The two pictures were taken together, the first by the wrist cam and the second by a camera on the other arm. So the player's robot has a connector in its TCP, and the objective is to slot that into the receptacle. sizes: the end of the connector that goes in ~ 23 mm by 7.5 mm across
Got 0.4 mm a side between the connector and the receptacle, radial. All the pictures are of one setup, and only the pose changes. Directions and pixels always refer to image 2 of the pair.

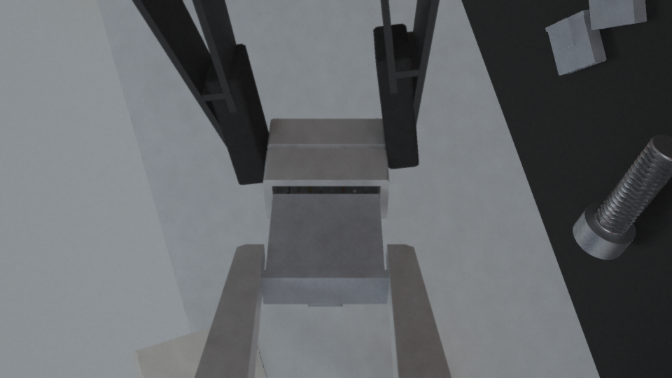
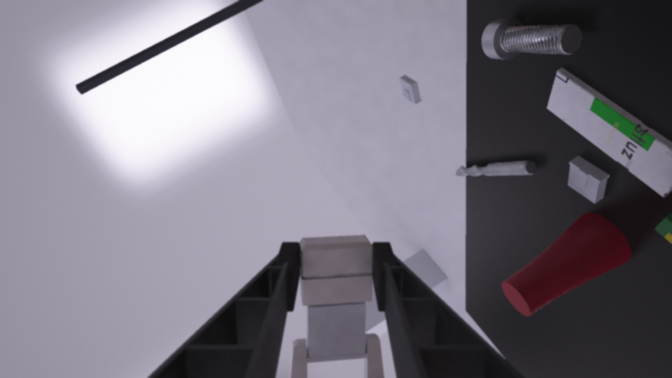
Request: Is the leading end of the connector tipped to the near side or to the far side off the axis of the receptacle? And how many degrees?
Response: 0.0 degrees
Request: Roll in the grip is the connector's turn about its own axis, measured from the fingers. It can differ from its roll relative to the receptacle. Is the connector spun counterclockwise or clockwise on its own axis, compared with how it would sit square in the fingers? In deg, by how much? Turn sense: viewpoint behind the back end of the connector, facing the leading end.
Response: 0.0 degrees
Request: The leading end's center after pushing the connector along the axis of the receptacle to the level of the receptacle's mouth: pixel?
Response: x=335, y=296
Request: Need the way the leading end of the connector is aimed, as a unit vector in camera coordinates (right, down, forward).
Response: [0.00, -0.98, -0.22]
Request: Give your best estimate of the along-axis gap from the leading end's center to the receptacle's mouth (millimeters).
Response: 1.8

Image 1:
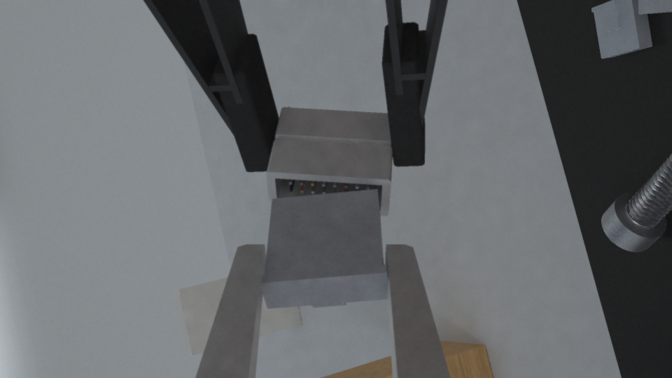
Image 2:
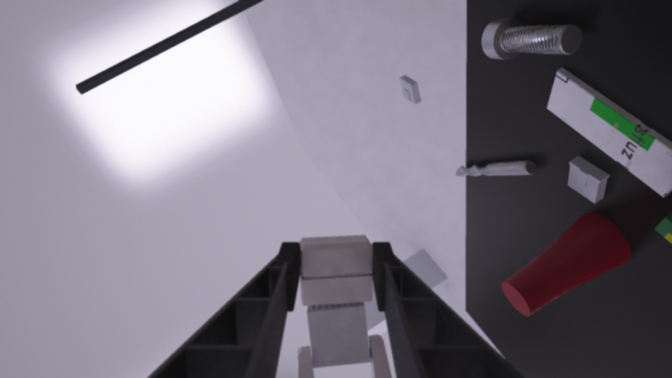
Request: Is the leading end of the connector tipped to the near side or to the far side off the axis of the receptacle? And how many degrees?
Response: 3.3 degrees to the far side
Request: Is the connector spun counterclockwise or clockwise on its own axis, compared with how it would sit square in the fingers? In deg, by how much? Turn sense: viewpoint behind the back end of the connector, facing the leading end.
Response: 7.3 degrees counterclockwise
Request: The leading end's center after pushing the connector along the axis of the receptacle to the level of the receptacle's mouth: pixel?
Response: x=335, y=296
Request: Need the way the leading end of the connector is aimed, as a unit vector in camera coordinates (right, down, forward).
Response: [-0.11, -0.98, -0.16]
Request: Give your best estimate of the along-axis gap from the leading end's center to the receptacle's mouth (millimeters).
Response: 3.3

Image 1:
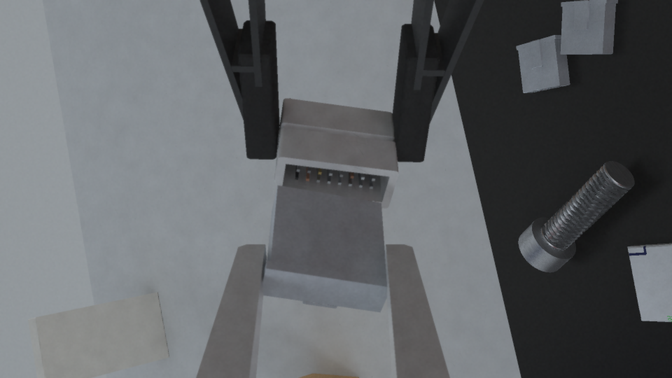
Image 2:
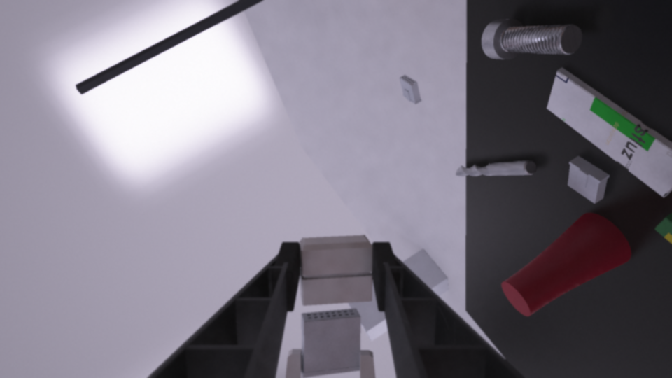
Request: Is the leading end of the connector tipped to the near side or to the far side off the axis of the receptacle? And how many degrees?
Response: 0.7 degrees to the far side
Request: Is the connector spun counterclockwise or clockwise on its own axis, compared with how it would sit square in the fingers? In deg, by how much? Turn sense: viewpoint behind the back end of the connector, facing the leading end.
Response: 13.1 degrees clockwise
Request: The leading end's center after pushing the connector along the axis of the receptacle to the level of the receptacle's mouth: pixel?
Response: x=330, y=297
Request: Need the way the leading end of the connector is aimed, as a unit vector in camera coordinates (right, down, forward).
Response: [0.00, -0.98, -0.20]
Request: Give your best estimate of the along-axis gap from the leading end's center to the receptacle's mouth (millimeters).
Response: 7.5

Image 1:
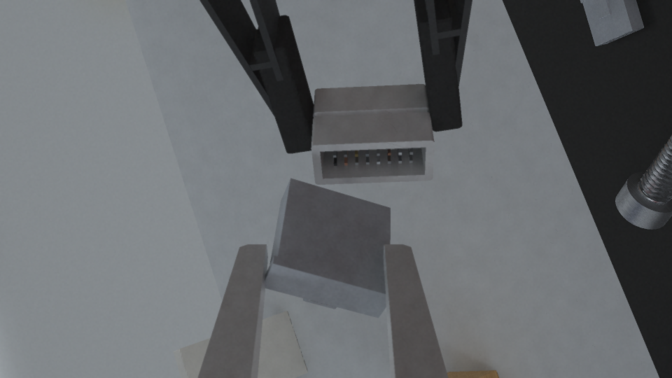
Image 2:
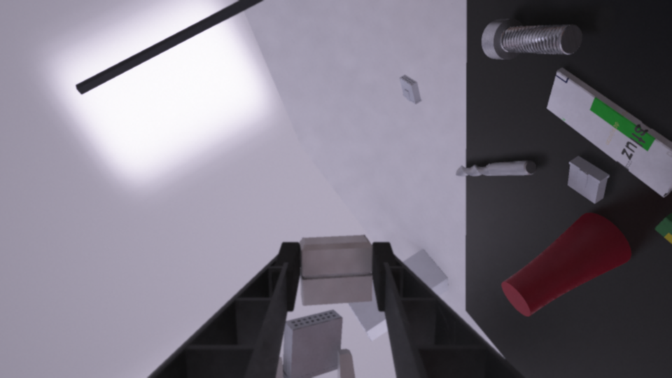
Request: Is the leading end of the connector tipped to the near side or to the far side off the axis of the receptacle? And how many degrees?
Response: 1.3 degrees to the near side
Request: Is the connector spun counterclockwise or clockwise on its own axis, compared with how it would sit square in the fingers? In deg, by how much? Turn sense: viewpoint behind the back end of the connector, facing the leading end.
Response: 19.5 degrees clockwise
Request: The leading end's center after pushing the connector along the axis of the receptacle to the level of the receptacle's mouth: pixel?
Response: x=313, y=295
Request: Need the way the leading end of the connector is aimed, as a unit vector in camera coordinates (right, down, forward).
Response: [0.06, -0.97, -0.24]
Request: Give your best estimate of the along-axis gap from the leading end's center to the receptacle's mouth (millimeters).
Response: 10.2
